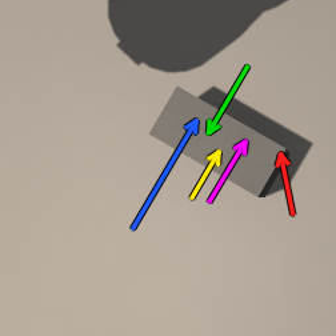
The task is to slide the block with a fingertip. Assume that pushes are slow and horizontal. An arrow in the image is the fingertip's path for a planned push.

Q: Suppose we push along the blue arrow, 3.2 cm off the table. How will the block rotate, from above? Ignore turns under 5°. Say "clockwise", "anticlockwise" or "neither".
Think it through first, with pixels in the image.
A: The push goes from (133, 228) to (196, 120).
In the image, it goes mostly up.
The center of mass is at (223, 144). Projected to the push's height, it's at (219, 142).
The push's line passes left of the center of mass.
Pushing up, left of the center of mass, turns it clockwise.
Answer: clockwise
